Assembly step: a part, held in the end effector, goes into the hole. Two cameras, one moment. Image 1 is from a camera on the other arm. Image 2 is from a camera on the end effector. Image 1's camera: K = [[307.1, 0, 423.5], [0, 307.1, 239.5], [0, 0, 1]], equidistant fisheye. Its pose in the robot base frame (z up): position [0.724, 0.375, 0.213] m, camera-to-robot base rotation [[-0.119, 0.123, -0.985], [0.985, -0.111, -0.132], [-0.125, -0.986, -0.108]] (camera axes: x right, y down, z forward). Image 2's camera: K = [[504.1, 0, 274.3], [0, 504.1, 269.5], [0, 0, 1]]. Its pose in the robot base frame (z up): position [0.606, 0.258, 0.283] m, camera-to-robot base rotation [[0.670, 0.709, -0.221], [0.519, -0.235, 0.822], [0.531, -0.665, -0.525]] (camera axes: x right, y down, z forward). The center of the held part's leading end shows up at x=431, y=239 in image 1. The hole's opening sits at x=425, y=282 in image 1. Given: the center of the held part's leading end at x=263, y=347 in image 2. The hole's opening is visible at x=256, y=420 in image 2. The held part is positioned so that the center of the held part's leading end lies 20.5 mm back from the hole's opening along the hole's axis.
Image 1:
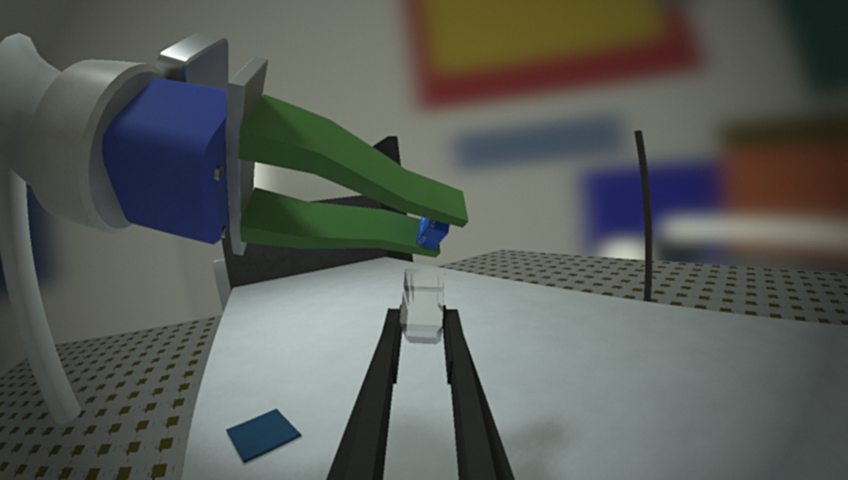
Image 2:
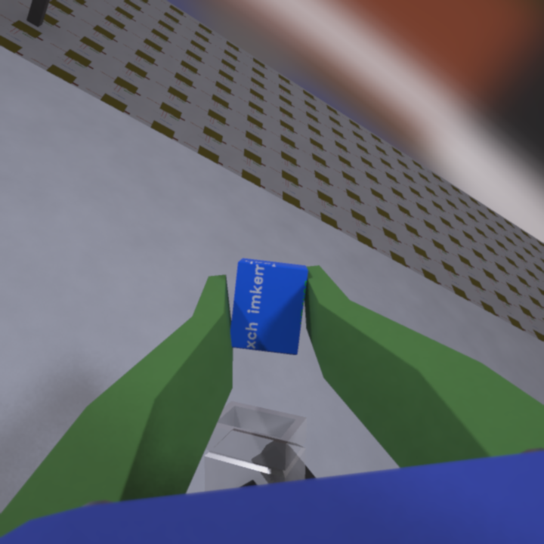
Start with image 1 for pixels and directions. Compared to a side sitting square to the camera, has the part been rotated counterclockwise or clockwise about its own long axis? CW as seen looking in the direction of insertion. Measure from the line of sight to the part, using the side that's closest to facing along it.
Counterclockwise
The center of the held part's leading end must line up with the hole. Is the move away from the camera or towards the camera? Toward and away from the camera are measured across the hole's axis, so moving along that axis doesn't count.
Away
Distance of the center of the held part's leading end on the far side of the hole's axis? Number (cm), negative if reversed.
-0.13
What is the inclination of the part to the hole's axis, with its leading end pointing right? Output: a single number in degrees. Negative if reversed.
-7
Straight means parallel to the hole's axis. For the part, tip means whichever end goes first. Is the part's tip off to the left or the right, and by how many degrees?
The left, 7°
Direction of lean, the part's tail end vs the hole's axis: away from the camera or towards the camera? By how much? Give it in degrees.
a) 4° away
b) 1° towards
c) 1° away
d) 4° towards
d
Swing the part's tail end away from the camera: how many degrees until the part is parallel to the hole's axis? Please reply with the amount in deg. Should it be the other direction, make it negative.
4
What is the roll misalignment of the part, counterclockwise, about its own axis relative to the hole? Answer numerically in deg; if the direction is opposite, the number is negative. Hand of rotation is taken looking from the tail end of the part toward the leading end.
22
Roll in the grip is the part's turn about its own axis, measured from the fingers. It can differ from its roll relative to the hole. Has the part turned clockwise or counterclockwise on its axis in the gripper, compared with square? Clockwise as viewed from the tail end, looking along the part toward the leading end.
Clockwise
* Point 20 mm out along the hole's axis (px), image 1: x=428, y=241
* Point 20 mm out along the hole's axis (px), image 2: x=257, y=349
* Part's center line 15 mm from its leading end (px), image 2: x=270, y=290
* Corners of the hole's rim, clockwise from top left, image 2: x=215, y=422, x=234, y=405, x=296, y=419, x=280, y=437
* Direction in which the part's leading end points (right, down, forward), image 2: [-0.12, 0.99, 0.10]
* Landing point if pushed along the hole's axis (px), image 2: x=262, y=419
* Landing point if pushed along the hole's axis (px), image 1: x=428, y=281
